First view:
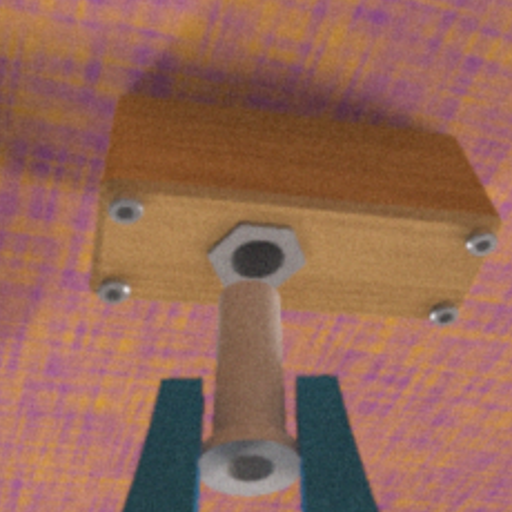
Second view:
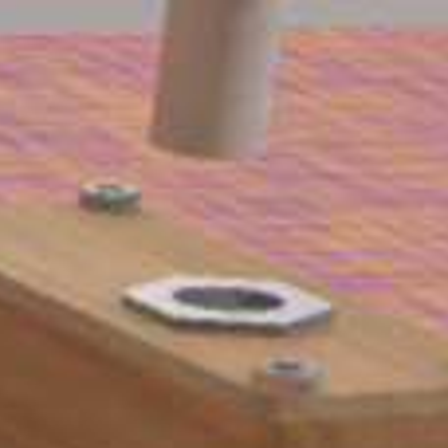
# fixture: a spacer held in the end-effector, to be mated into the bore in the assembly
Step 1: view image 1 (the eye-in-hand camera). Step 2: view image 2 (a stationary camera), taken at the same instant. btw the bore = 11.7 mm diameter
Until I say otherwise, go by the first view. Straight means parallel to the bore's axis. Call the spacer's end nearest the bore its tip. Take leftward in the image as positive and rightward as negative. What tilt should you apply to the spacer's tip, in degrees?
4°

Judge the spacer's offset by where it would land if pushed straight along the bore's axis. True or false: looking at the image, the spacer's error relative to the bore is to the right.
False

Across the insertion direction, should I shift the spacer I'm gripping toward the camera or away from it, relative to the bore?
I should shift it away from the camera.

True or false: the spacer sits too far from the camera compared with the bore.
False
